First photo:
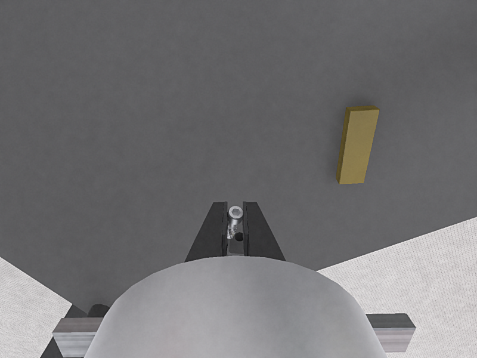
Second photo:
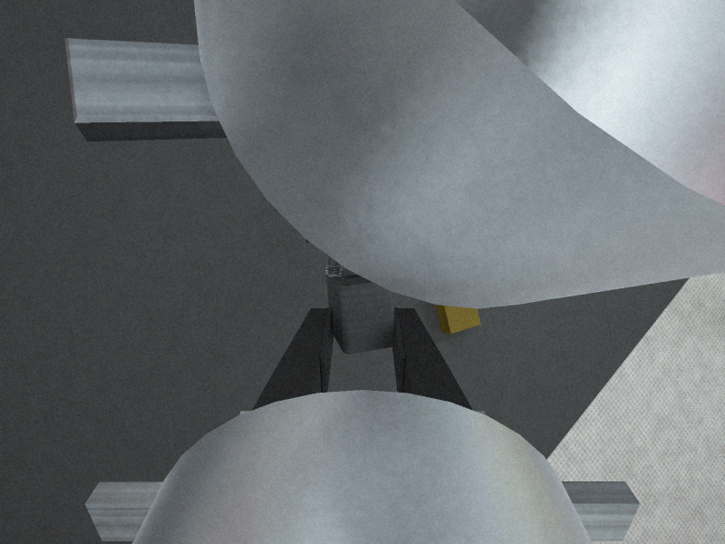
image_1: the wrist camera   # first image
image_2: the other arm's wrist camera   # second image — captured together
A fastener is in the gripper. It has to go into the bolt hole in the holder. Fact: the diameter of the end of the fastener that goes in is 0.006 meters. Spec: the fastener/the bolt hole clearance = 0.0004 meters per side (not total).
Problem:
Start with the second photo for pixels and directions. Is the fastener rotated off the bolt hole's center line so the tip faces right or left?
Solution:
Left

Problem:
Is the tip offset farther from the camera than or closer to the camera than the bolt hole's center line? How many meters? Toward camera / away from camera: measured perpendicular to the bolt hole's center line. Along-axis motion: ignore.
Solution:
0.0014 m closer

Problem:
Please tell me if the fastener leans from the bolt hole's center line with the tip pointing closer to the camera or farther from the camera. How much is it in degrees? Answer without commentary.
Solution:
1 degree farther
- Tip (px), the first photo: [229, 234]
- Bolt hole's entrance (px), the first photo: [239, 236]
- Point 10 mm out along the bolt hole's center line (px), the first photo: [239, 228]
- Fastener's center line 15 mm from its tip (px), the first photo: [232, 223]
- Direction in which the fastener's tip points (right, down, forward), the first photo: [-0.16, 0.62, 0.77]
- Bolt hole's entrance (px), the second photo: [350, 276]
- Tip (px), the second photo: [333, 275]
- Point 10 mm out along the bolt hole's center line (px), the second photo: [349, 250]
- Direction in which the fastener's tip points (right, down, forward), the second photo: [-0.10, 0.97, 0.24]
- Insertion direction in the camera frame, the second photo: [0.06, 0.97, 0.23]
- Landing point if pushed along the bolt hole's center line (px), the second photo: [333, 278]
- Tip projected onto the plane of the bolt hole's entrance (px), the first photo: [229, 236]

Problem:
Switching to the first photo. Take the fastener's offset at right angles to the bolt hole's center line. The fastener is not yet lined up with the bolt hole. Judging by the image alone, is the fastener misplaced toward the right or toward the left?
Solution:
Toward the left

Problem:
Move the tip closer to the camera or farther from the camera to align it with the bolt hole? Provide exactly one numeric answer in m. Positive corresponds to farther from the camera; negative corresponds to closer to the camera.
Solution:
-0.0005
